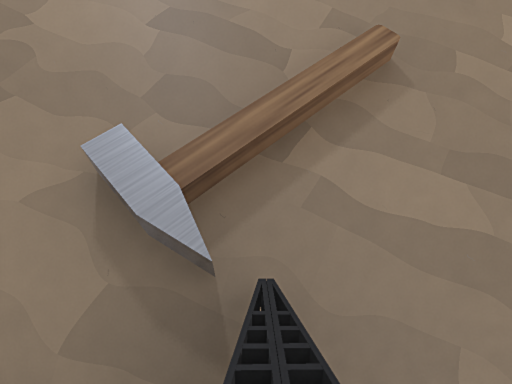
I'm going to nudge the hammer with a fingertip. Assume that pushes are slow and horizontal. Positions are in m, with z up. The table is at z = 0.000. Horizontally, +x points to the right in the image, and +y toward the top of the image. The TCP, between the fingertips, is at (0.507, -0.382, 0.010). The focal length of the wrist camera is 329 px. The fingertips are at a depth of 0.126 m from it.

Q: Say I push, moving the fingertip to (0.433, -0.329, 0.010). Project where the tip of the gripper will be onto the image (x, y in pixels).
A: (101, 171)

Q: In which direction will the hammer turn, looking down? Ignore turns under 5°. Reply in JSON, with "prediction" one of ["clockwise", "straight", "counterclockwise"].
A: {"prediction": "clockwise"}

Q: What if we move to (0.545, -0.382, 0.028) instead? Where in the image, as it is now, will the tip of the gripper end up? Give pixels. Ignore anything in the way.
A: (378, 277)

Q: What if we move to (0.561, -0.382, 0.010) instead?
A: (402, 290)
